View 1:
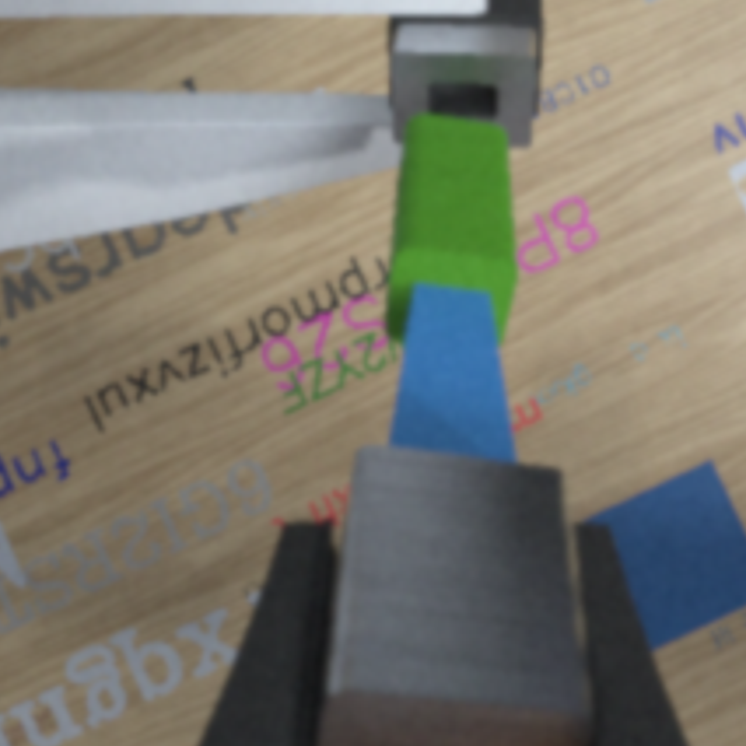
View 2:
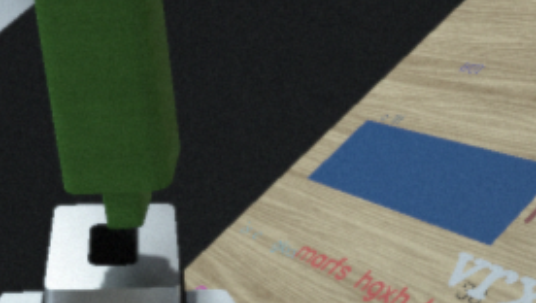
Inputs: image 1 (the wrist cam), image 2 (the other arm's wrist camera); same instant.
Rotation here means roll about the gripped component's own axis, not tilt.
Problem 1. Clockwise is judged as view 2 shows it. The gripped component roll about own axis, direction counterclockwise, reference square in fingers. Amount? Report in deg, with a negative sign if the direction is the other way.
-8.8

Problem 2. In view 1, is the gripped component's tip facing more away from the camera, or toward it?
Away
